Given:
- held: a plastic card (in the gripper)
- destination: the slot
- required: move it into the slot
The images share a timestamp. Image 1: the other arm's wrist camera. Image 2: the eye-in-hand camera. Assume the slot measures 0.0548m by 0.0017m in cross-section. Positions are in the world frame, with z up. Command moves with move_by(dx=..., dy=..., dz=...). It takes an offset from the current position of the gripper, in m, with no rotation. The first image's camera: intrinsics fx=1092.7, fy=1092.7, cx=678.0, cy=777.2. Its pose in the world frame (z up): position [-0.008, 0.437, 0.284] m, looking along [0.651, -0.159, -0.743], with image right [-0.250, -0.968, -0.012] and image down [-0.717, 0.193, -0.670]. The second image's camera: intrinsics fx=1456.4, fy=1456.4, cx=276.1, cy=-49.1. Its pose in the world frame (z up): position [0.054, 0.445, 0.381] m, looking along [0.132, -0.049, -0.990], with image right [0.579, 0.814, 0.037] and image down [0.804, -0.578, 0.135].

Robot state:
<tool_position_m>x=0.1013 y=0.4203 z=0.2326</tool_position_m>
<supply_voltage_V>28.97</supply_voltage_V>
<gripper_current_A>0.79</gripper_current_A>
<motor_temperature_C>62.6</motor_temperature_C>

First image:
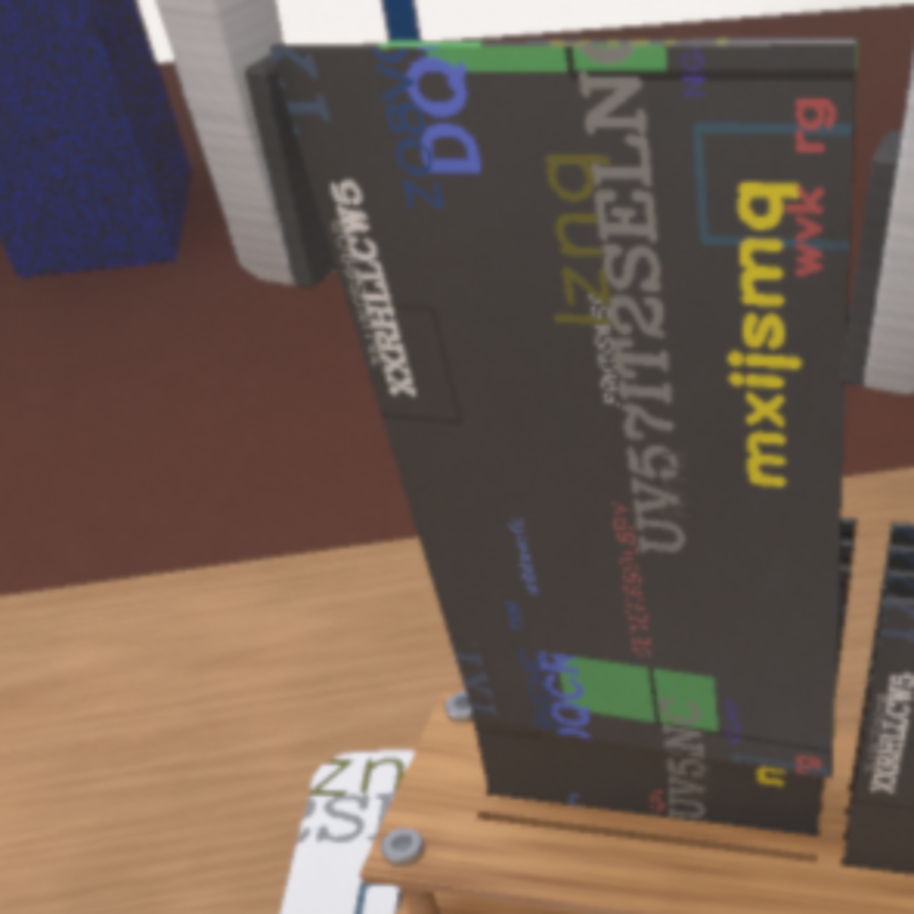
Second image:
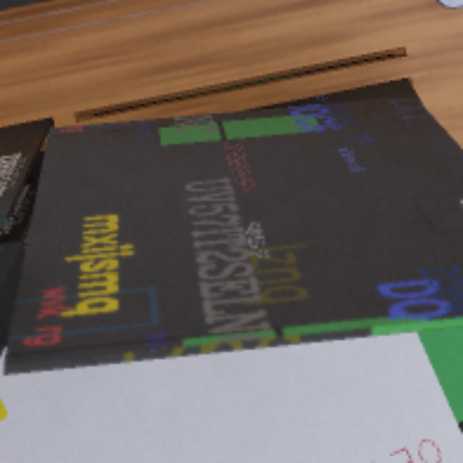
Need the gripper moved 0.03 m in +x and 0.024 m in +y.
move_by(dx=0.0300, dy=0.0240, dz=0.0000)
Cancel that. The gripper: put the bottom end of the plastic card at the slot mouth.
move_by(dx=0.0011, dy=0.0007, dz=-0.0217)
